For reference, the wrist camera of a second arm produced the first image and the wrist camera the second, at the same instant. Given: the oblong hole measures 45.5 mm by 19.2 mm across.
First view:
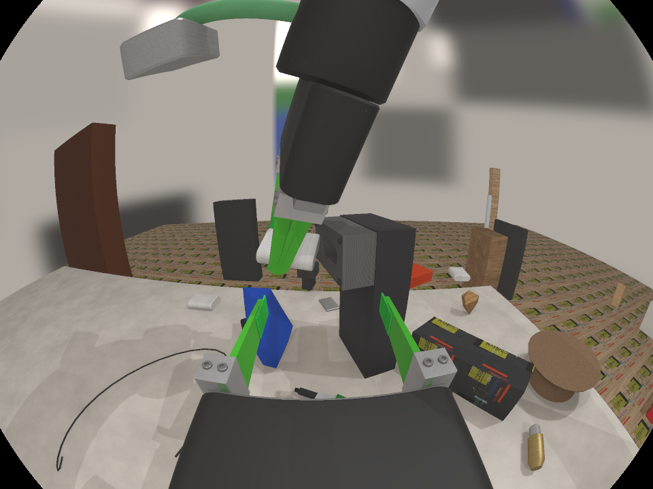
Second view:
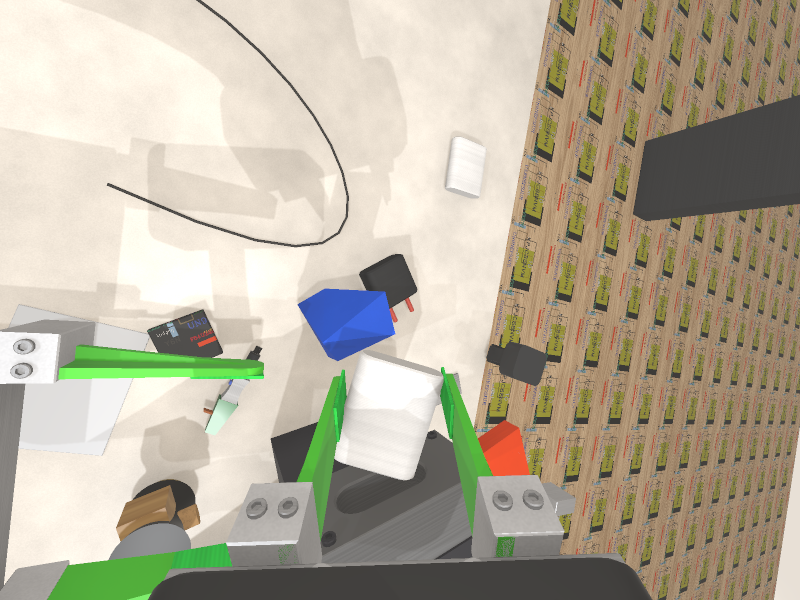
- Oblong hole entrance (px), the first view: [328, 249]
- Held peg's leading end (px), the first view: [316, 251]
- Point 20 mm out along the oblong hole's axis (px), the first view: [306, 252]
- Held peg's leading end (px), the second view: [372, 463]
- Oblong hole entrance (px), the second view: [382, 483]
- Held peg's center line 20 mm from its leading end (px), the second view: [384, 423]
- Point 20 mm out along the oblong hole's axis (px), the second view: [376, 445]
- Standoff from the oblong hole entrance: 12.2 mm
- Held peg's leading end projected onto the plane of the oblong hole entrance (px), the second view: [375, 487]
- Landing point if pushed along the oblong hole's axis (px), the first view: [329, 250]
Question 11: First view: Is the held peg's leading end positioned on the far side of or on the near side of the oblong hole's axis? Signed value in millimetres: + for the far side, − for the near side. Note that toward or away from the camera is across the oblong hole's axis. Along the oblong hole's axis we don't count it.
-3.6
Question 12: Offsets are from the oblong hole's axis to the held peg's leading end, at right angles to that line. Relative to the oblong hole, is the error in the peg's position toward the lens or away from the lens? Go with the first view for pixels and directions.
Toward the lens
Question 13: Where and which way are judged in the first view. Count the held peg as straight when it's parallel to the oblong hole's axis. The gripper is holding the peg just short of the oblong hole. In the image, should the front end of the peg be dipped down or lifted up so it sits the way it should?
up
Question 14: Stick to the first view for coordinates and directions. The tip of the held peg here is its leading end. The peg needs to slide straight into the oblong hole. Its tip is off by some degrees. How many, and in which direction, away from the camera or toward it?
21 degrees, toward the camera.
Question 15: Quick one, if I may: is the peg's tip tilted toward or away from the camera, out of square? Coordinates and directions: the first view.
Toward
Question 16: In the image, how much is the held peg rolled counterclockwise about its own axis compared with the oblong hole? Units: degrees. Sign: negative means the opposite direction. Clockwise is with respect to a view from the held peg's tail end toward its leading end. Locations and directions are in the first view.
-27
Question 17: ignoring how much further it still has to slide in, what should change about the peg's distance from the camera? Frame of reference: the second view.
make it farther
